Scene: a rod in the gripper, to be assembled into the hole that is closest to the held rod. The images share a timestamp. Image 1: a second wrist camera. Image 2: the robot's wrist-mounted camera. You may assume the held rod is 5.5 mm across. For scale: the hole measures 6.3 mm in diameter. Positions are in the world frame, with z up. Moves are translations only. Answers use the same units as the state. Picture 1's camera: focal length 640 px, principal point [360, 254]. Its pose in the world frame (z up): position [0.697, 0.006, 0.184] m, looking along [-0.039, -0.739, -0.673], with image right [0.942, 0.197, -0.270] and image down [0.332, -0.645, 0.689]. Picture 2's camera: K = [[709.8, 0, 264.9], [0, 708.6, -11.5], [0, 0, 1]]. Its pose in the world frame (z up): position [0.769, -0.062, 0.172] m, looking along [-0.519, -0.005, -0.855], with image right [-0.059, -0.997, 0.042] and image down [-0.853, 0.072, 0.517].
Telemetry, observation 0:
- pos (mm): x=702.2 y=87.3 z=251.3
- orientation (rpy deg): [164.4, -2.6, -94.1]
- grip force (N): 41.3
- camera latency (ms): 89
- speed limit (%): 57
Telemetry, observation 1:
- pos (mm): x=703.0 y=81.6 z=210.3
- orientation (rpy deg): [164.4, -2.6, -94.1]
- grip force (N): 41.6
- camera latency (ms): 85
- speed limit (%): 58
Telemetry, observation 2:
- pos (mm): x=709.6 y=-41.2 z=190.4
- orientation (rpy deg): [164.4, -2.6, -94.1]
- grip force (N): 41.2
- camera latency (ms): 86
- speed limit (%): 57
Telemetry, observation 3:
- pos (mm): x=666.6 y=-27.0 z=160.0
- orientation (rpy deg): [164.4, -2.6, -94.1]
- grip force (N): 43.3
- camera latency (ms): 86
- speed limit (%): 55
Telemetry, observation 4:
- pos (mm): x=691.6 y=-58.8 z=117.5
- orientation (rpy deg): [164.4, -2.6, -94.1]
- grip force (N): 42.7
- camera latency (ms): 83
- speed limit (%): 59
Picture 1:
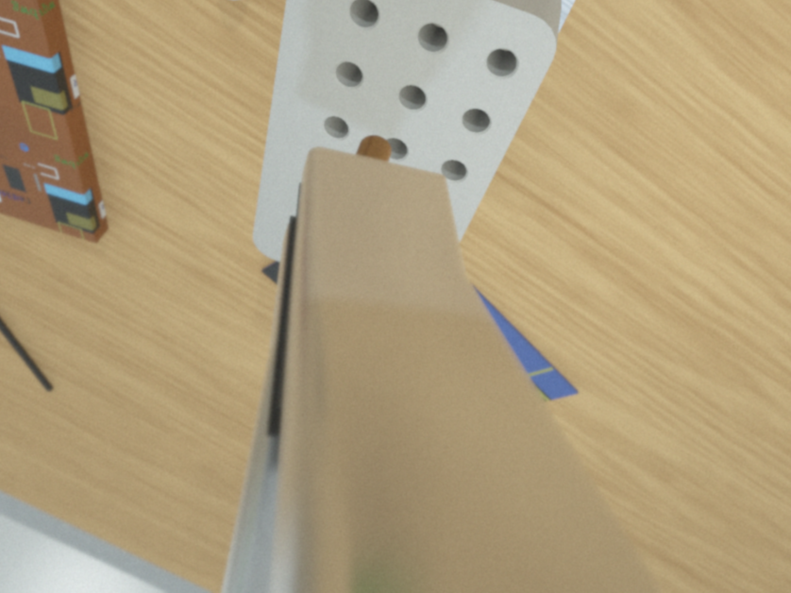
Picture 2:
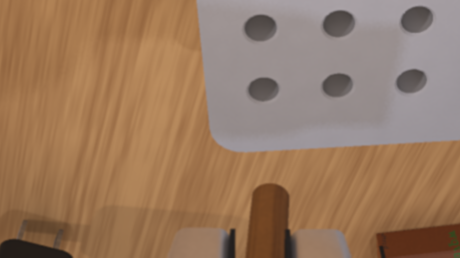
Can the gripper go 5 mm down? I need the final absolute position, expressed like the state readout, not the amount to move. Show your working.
Now at x=691.6 y=-58.8 z=117.5
Move by x=0.0 y=0.0 z=-5.0
x: 691.6 + 0.0 = 691.6
y: -58.8 + 0.0 = -58.8
z: 117.5 - 5.0 = 112.5
Answer: x=691.6 y=-58.8 z=112.5
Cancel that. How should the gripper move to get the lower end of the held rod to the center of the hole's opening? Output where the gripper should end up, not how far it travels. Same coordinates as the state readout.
x=693.2 y=-58.9 z=76.6
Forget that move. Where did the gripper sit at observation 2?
x=709.6 y=-41.2 z=190.4
